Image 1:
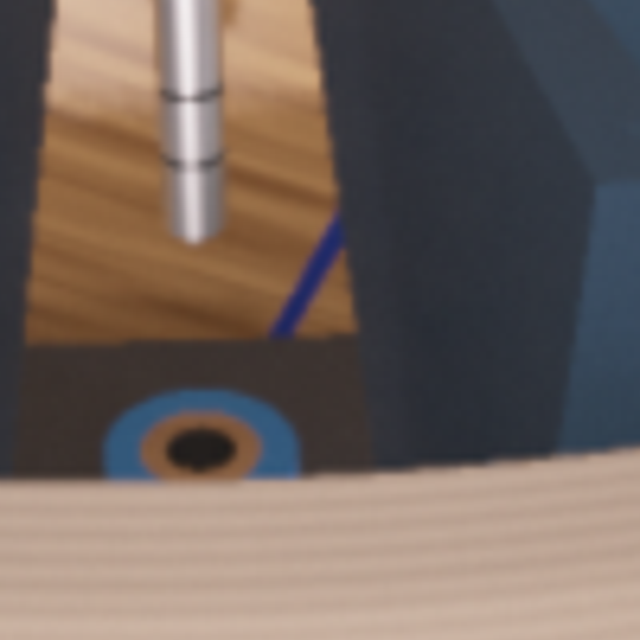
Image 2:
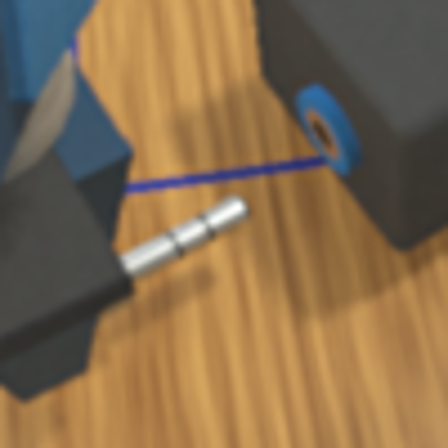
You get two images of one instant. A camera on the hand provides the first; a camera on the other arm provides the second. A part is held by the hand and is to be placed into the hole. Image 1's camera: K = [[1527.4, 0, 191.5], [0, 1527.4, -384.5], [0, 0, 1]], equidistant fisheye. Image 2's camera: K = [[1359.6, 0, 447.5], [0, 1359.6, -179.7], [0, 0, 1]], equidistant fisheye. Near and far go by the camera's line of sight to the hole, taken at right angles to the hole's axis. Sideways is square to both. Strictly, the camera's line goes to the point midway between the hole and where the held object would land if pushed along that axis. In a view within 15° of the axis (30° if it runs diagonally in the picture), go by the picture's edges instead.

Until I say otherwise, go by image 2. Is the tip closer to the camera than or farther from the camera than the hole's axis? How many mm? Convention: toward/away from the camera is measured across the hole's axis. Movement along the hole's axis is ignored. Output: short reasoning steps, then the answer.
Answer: Image 2: tip at (245, 206), hole at (322, 134)
Image 1: tip at (195, 227), hole at (200, 449)
Let g be the gap along the axis, d the offset away from image 2's camera, and s the offset downward in image 2
s ≈ 5.3 mm
In image 2 it looks 21.5 mm out along the axis: 0.97 g + 0.26 d = 21.5
In image 1 it looks 0.0 mm across the axis (right is positive): 0.46 d - 0.89 s = 0.0
Solving: g = 19.4 mm, d = 10.3 mm
So: 10.3 mm farther
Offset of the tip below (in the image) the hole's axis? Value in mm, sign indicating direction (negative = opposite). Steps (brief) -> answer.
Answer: Tip at (245, 206), hole at (322, 134)
Gap along the axis ≈ 19.5 mm
Pushed straight in, it lands at (324, 162)
Its miss has a component of 25.5 px down in the image
Scale that way ≈ 4.8 px/mm
Offset = 25.5 / 4.8 = 5.3 mm
So: 5.3
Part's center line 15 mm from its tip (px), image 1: (190, 100)
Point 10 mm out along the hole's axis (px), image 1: (198, 374)
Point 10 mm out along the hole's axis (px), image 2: (280, 157)
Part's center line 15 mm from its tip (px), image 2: (183, 240)
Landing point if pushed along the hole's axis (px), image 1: (198, 377)
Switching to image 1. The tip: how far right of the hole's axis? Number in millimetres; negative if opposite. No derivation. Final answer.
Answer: 0.0
